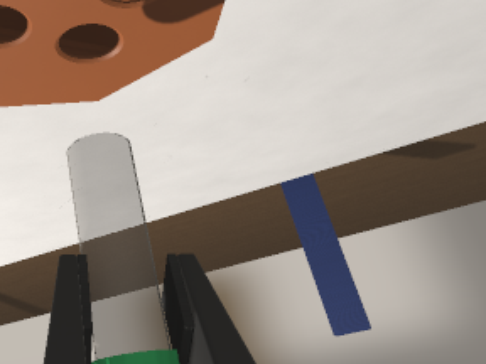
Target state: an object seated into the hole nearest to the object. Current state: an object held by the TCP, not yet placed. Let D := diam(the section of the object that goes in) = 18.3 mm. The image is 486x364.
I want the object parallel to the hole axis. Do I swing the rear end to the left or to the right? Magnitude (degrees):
4° left
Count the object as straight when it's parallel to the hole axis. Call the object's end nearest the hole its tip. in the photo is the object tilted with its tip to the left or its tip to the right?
left
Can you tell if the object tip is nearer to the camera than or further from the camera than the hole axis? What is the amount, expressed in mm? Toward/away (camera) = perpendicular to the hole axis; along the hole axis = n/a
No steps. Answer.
1.2 mm further
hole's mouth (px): [89, 44]
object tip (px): [98, 145]
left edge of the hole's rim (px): [58, 47]
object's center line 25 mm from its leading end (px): [112, 230]
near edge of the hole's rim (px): [87, 26]
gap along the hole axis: 34.2 mm
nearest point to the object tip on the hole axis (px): [98, 144]
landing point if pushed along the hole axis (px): [89, 46]
